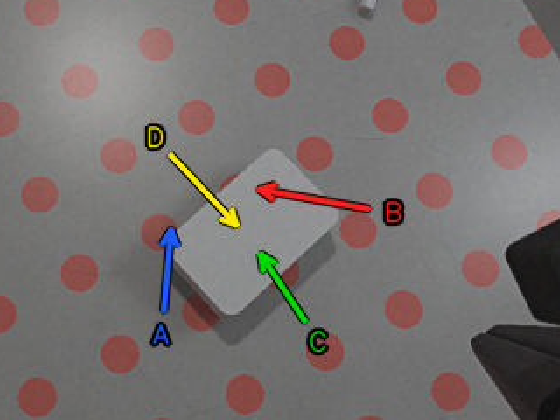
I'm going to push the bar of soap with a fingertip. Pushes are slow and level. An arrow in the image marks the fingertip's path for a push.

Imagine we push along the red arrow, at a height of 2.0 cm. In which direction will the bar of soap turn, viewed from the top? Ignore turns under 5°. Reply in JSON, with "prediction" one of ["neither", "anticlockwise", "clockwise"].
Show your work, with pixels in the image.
The push goes from (368, 209) to (259, 189).
In the image, it goes mostly left.
The center of mass is at (249, 234).
The push's line passes above the center of mass.
Pushing left, above the center of mass, turns it counterclockwise.
Answer: {"prediction": "anticlockwise"}
